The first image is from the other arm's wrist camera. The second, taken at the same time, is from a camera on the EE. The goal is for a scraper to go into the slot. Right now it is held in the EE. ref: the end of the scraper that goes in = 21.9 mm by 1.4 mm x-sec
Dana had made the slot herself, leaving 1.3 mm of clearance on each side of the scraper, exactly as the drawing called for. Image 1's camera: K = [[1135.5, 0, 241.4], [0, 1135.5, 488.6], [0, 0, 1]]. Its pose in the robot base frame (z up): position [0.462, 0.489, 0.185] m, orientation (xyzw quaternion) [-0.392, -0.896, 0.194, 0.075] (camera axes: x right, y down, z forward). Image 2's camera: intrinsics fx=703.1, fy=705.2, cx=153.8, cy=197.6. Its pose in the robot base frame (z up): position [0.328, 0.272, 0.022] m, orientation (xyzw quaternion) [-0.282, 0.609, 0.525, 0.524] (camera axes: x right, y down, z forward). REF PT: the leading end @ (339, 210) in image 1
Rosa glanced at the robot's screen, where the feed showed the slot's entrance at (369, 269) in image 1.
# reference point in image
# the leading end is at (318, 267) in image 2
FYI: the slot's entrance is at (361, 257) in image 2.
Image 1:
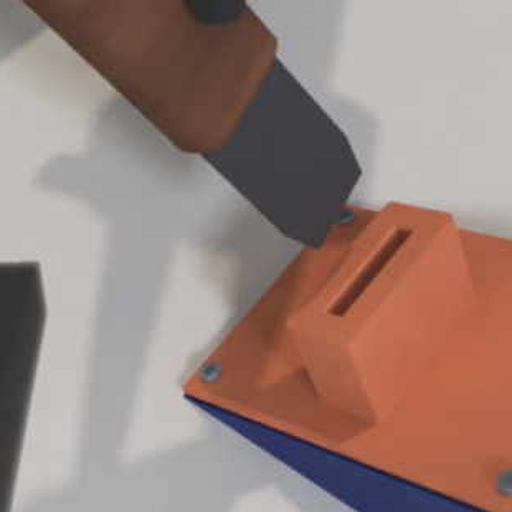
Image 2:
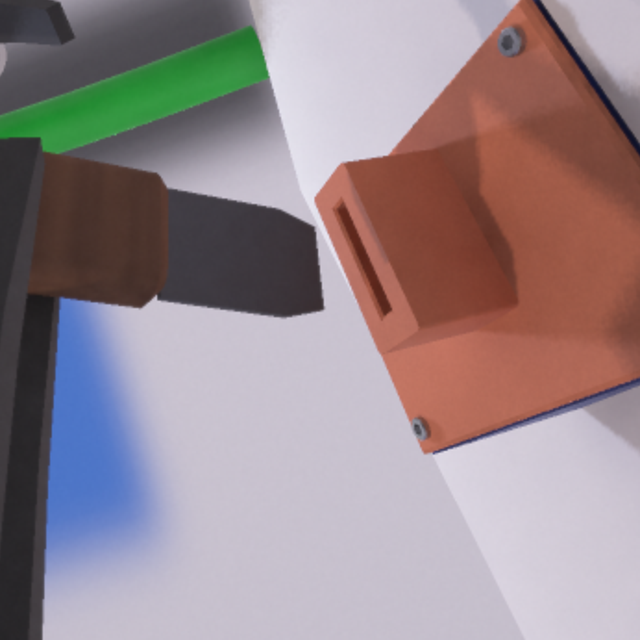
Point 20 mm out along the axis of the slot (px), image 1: (339, 187)
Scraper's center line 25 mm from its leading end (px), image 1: (260, 128)
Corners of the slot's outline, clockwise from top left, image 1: (396, 225), (412, 229), (341, 314), (325, 310)
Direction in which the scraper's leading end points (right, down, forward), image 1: [0.61, 0.41, 0.68]
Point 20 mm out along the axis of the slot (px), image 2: (272, 275)
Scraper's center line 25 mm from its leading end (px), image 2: (197, 247)
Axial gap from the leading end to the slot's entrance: 0.012 m
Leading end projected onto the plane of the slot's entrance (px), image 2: (373, 256)
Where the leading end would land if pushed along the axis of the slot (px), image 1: (357, 259)

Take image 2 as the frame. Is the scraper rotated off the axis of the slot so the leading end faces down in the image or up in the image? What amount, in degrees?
18° down

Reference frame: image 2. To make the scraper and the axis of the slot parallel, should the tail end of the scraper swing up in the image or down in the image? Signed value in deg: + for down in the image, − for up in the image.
+18

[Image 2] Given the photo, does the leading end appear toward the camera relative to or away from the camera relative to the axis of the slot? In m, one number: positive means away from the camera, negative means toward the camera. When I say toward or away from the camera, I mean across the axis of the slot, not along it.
-0.004

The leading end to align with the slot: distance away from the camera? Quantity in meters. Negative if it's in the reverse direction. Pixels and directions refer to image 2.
+0.004

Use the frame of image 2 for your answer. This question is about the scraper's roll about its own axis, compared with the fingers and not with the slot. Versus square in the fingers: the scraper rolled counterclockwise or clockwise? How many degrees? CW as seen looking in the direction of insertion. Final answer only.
23° clockwise

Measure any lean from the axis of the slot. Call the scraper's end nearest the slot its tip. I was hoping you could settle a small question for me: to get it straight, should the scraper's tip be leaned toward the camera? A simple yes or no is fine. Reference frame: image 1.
Yes

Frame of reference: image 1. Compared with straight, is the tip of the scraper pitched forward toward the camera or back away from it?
The tip is pitched back away from the camera.
